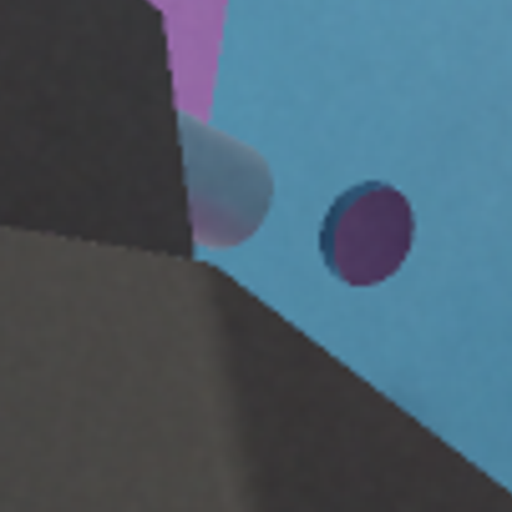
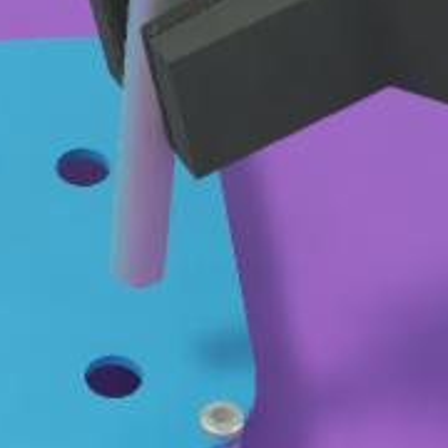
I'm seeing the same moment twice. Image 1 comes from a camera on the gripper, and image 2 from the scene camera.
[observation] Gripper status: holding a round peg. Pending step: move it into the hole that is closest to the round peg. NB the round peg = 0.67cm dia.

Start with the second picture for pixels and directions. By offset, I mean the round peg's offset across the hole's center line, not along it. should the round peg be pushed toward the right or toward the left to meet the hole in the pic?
toward the left

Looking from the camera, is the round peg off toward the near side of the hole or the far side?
Far side

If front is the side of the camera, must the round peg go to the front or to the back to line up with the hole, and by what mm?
To the front, 1.6 mm.

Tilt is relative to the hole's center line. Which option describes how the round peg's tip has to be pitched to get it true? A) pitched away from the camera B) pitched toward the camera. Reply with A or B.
A

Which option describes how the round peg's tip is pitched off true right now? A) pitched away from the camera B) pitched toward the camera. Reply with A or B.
B

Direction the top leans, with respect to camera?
Away from the camera.
